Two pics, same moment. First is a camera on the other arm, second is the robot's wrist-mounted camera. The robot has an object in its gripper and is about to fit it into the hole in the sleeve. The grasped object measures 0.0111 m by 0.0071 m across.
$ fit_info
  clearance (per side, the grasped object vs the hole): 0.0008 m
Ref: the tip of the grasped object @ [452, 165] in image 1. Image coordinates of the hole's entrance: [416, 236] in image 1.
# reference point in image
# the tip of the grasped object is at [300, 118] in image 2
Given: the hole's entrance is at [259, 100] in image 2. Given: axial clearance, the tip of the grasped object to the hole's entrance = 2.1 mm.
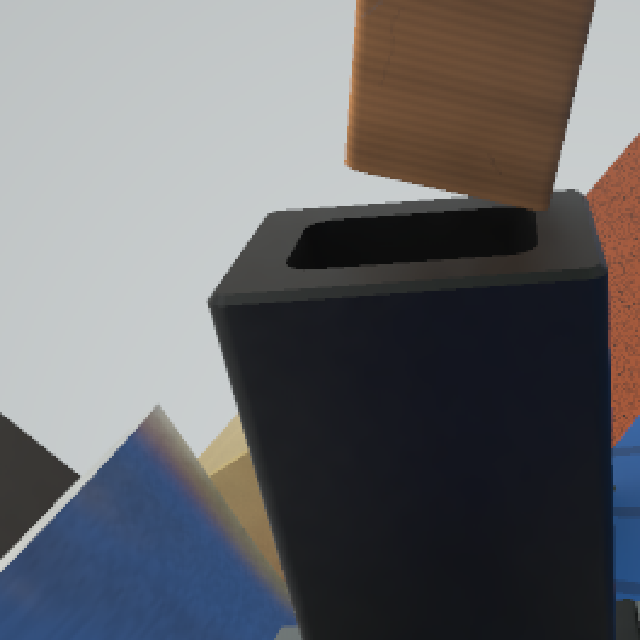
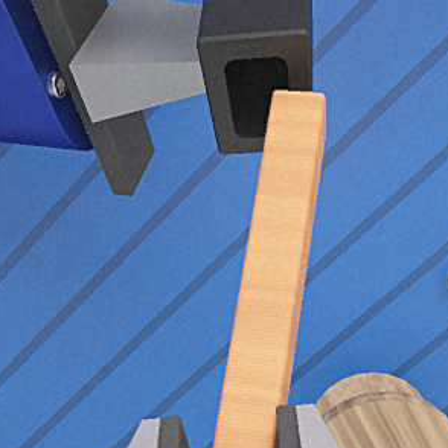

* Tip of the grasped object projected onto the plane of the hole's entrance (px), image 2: [300, 109]
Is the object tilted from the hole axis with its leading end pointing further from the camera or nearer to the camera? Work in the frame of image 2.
Nearer
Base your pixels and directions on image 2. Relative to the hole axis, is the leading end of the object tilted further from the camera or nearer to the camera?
Nearer
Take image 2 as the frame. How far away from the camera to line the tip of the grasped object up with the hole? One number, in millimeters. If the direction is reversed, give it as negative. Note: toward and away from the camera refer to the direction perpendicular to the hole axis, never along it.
-1
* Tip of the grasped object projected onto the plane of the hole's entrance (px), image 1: [456, 204]
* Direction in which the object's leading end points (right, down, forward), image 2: [0.15, -0.96, 0.23]
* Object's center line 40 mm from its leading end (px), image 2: [257, 392]
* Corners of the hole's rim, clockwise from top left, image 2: [222, 60], [286, 55], [292, 135], [235, 138]
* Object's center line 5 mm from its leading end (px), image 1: [466, 70]
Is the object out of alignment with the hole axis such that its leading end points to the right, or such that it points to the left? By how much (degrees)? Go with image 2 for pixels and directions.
Right, 7°
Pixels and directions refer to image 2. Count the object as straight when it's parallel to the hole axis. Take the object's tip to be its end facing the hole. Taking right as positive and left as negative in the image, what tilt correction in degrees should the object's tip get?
-7°
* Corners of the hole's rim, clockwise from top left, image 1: [308, 221], [534, 204], [539, 252], [280, 271]
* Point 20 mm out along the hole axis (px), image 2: [253, 202]
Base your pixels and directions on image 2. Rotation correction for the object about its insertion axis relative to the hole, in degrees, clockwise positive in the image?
-2
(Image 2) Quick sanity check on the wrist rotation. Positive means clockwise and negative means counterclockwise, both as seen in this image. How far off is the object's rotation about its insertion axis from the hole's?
2°
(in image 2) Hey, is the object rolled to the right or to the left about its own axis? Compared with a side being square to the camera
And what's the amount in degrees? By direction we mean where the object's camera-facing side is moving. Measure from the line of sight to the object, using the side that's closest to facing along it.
Left, 8°
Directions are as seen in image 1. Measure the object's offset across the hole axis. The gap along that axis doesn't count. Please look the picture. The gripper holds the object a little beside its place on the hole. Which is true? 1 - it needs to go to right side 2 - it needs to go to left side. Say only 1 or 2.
2
